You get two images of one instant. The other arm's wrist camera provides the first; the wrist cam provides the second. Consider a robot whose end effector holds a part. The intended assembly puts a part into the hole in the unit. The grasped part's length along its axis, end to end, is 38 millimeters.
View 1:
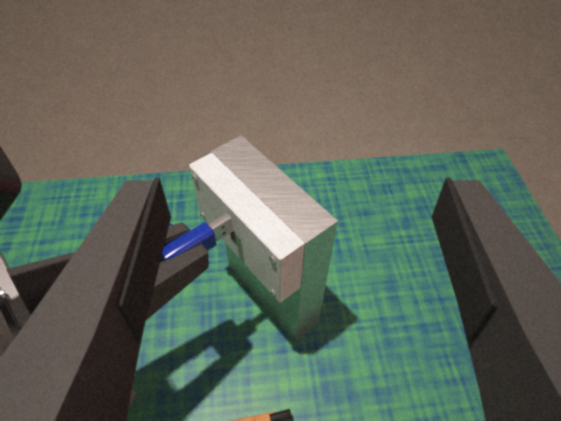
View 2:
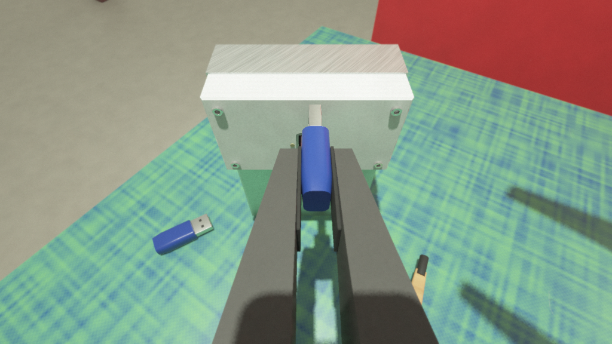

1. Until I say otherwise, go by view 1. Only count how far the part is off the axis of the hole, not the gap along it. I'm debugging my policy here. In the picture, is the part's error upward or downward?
Upward

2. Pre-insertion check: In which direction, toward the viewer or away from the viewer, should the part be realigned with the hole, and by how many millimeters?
Away from the viewer, 19 mm

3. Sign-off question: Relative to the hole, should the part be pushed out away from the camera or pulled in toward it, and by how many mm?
Out away from the camera, 19 mm
